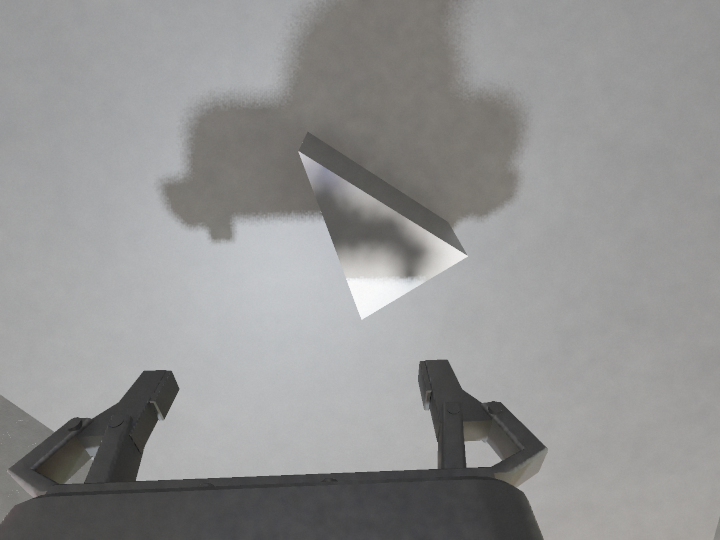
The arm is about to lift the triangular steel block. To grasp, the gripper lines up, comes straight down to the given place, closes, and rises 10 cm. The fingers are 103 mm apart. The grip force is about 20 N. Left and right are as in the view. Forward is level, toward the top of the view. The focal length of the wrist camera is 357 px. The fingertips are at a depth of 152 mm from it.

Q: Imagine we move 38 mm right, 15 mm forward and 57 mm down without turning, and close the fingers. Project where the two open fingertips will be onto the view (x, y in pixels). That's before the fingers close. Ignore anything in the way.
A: (283, 275) and (473, 269)

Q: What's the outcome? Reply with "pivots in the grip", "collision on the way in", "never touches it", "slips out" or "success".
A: slips out

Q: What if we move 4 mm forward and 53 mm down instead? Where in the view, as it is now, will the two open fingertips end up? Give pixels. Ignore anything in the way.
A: (213, 297) and (403, 291)

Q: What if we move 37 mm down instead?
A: (206, 322) and (406, 315)
